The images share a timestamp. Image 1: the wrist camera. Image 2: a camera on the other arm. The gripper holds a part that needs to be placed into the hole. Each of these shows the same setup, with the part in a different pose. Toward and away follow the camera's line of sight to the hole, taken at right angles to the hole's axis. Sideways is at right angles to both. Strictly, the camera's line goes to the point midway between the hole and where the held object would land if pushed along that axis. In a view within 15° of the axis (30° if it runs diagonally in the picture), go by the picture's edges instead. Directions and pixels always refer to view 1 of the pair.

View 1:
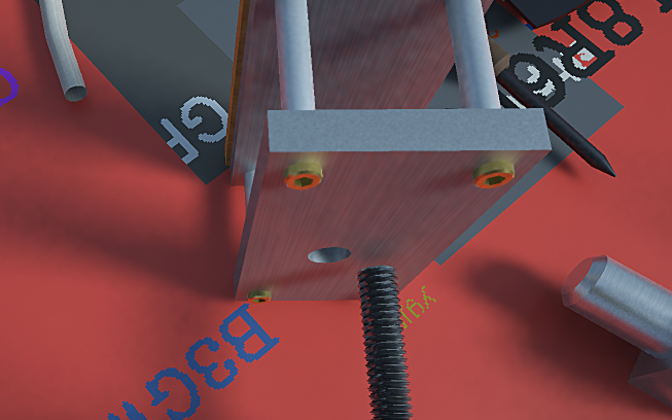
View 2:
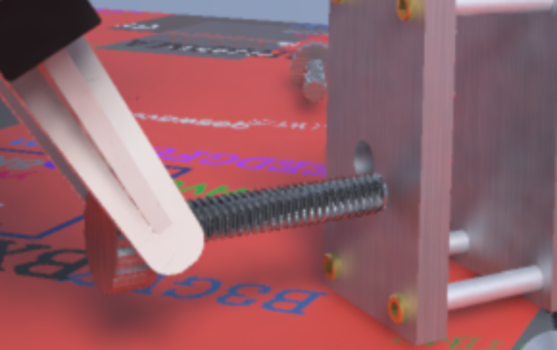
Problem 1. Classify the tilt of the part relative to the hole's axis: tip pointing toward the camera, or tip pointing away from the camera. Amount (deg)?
0°
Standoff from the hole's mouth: 2.2 mm

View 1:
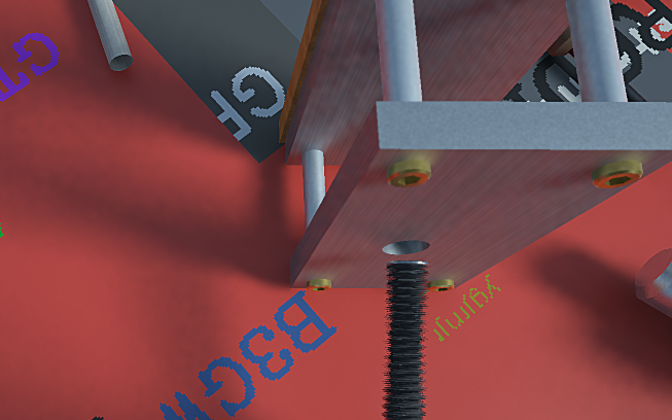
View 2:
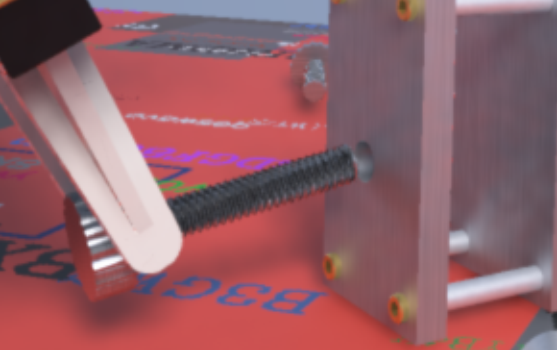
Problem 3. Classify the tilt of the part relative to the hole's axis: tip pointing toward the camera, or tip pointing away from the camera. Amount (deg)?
Toward, 9°
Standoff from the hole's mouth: 3.0 mm
